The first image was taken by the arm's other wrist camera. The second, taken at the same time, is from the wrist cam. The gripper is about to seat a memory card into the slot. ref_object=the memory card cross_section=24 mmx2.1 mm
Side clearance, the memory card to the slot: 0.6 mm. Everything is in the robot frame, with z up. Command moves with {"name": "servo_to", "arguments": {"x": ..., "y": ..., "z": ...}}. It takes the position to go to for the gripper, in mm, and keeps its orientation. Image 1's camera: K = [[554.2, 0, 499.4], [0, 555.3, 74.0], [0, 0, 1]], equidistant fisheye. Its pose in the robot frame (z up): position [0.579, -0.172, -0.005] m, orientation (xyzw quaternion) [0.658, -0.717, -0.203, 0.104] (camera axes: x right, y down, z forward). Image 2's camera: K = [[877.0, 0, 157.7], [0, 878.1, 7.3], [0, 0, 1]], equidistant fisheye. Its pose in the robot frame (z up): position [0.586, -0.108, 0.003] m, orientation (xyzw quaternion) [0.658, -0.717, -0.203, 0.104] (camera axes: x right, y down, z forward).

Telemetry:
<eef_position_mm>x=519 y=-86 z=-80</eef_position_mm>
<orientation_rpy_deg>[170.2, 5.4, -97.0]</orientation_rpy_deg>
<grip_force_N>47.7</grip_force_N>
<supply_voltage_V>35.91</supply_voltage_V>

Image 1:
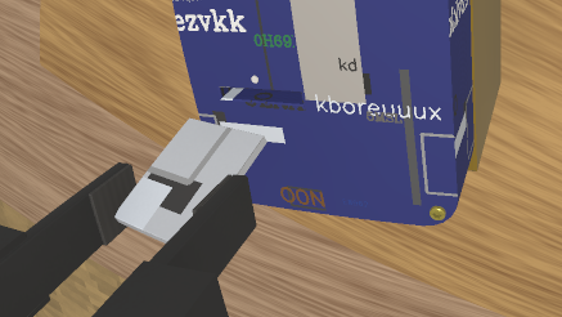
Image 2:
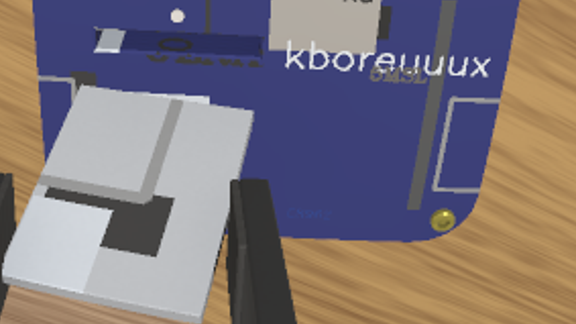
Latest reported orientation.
[170.2, 5.4, -97.0]
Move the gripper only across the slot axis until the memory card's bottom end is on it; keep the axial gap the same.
{"name": "servo_to", "arguments": {"x": 519, "y": -86, "z": -80}}
